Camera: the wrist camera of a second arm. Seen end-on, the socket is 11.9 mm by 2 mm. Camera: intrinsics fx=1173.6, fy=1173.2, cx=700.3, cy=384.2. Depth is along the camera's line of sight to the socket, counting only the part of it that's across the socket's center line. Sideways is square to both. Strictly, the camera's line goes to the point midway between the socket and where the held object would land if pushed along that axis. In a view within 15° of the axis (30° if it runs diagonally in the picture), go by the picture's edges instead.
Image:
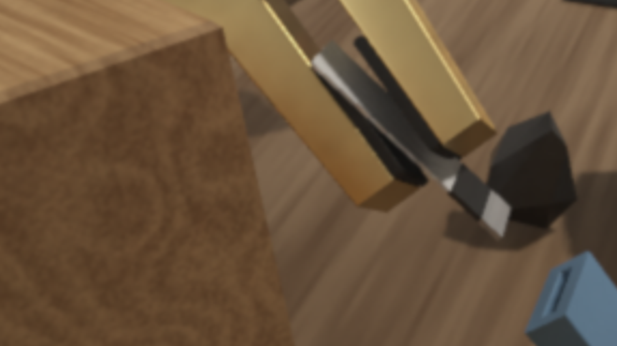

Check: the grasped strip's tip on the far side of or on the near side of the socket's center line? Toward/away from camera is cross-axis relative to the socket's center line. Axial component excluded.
far side
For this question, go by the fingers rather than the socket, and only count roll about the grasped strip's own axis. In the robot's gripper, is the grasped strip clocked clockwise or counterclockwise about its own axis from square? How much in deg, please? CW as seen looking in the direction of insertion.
clockwise, 15°
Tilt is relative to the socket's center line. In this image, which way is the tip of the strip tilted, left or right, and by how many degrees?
Right, 9 degrees
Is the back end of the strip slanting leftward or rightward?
It slants leftward.
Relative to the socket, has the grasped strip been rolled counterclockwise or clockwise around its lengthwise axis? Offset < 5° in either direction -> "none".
counterclockwise
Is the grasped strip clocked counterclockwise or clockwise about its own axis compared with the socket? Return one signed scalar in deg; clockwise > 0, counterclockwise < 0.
-11
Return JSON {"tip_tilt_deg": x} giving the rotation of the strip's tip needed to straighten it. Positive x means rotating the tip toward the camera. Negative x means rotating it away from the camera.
{"tip_tilt_deg": -5}
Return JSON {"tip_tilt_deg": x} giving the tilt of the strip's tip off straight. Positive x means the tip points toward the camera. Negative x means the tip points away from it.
{"tip_tilt_deg": 5}
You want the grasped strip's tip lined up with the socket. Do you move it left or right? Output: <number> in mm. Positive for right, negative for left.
0.1
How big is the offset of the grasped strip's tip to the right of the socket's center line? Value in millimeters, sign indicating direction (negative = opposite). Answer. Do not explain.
-0.1
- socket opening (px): (557,290)
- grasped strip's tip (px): (504,223)
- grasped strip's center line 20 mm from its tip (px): (402,128)
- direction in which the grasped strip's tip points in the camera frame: [0.66, 0.63, 0.41]
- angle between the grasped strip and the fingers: 21°
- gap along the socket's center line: 11.5 mm
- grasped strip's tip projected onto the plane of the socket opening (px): (548,281)
